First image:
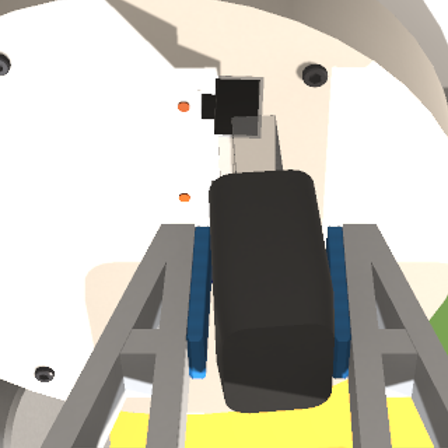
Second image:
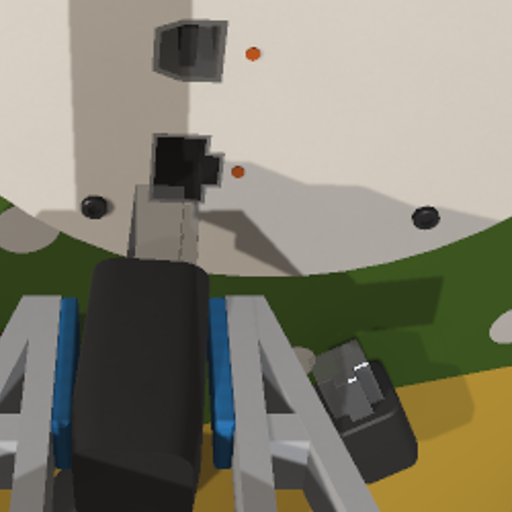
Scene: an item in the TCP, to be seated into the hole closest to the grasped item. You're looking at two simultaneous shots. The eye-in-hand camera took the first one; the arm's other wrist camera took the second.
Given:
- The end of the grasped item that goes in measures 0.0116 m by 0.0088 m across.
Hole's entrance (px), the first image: (236, 107)
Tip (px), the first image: (253, 144)
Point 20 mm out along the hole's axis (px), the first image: (232, 201)
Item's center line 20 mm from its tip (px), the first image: (264, 241)
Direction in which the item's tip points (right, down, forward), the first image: [-0.09, -0.52, 0.85]
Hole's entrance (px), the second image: (179, 169)
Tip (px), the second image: (159, 213)
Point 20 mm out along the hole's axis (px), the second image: (183, 274)
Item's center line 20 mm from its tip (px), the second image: (148, 334)
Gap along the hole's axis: 8.6 mm
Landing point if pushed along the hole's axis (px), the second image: (159, 170)
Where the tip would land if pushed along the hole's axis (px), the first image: (254, 106)
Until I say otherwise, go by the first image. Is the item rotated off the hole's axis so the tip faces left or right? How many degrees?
Left, 5 degrees
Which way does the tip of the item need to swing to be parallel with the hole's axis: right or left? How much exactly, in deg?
Right, 5 degrees
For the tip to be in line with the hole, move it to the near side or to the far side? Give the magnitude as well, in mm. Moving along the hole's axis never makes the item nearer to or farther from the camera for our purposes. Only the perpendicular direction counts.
Far side, 0.4 mm
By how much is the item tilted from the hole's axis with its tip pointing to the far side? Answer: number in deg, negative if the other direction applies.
3
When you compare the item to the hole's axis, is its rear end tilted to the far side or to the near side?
Near side
